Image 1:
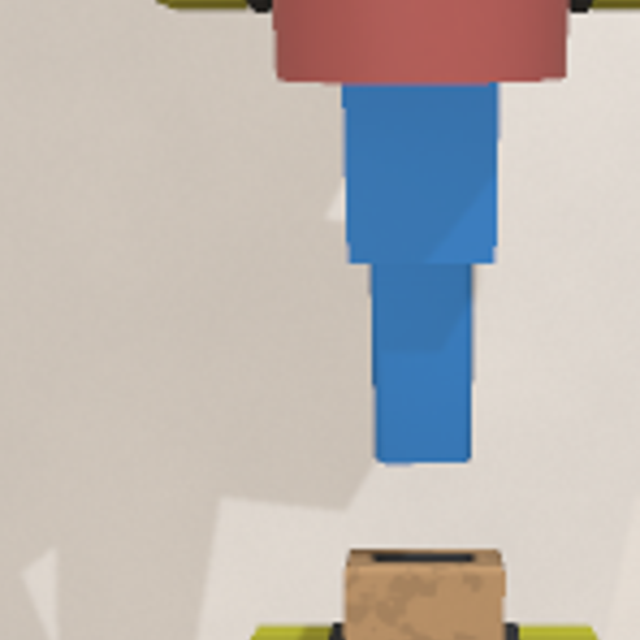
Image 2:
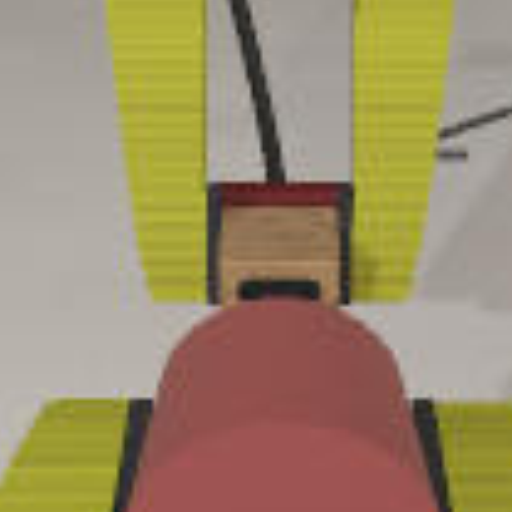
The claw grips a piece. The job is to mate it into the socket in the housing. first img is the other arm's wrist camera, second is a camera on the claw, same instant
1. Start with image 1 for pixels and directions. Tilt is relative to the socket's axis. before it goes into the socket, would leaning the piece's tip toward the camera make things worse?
no
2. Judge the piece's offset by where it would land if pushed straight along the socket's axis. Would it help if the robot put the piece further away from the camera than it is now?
Yes
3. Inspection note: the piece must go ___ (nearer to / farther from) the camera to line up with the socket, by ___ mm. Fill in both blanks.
Farther from, 2.3 mm
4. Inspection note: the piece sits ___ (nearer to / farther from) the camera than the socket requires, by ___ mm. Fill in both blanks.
Nearer to, 2.3 mm
